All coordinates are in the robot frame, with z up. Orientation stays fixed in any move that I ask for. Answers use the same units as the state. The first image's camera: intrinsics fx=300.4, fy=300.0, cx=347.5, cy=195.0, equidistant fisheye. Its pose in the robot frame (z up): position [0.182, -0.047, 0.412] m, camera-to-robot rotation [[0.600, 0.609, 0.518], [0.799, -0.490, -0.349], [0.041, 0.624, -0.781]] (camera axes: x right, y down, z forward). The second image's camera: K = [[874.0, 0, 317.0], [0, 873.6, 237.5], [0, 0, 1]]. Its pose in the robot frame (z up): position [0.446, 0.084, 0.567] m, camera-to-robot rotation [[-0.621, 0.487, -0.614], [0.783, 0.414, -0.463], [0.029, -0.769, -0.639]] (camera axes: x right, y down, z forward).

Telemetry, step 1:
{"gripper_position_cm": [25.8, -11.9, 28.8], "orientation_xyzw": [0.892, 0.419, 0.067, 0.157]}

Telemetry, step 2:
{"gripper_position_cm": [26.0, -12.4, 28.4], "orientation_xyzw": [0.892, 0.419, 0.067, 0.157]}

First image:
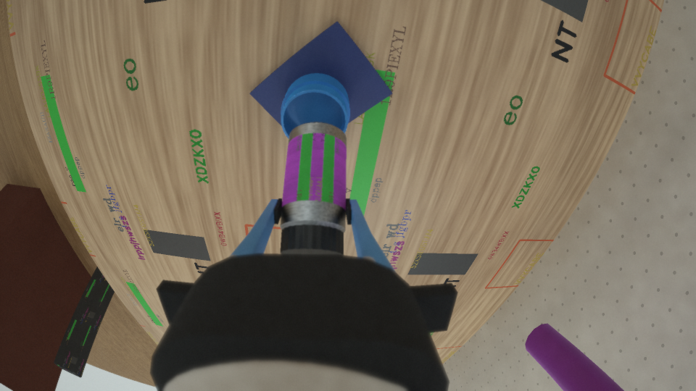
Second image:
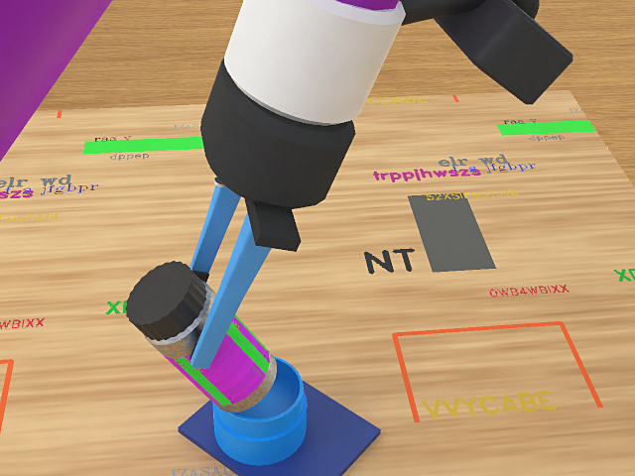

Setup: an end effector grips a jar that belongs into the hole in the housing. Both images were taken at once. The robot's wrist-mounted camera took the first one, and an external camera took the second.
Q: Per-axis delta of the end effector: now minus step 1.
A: [0.2, -0.5, -0.4]
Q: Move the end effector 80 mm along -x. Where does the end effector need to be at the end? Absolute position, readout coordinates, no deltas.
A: [18.0, -12.4, 28.4]
